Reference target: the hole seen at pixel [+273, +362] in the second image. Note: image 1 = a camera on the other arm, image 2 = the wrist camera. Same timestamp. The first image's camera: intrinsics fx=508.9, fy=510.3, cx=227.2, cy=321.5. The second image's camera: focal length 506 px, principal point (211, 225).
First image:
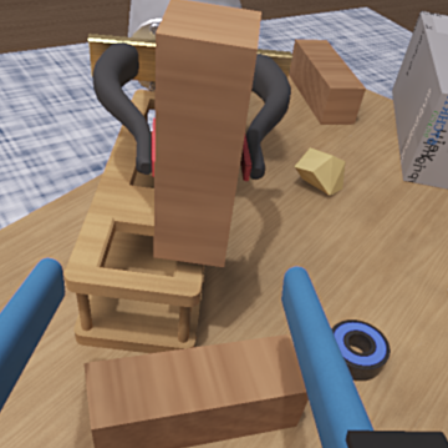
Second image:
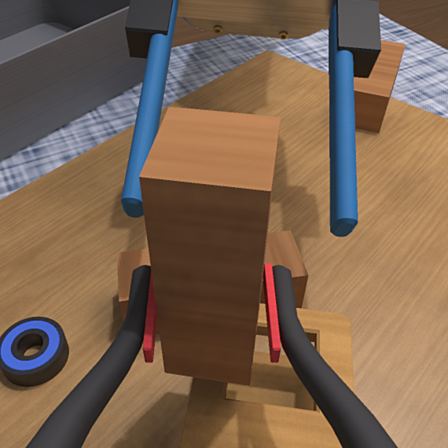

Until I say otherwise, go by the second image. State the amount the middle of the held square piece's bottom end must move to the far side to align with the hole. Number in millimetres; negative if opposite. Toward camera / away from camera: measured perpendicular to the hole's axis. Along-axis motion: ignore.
-1

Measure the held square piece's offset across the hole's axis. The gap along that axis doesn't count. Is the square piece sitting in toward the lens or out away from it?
out

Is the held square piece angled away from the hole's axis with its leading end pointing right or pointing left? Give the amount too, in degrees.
0 degrees

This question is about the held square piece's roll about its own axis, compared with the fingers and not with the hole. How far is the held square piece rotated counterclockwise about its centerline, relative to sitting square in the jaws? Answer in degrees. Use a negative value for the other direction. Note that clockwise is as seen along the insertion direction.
-10

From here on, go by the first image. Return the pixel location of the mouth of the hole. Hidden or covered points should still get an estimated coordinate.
(142, 245)

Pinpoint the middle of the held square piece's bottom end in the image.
(193, 239)

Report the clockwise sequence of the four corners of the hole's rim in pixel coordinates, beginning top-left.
(114, 218), (182, 227), (173, 275), (99, 265)

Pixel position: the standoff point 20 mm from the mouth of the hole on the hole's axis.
(142, 207)

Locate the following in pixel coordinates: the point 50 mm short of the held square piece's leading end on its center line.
(202, 127)

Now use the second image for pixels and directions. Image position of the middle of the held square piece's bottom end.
(213, 342)

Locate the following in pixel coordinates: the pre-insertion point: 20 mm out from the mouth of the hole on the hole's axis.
(278, 330)

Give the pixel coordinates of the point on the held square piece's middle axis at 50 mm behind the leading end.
(214, 243)

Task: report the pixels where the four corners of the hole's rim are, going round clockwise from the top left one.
(235, 321), (317, 331), (316, 409), (225, 396)

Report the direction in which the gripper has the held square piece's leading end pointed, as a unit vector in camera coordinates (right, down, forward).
[0.00, 0.71, 0.70]

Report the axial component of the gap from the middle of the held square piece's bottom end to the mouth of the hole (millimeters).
8 mm

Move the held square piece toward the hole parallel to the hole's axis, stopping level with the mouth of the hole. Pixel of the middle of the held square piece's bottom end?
(213, 353)

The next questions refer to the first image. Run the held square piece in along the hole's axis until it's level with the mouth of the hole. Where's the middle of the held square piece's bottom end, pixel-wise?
(192, 252)
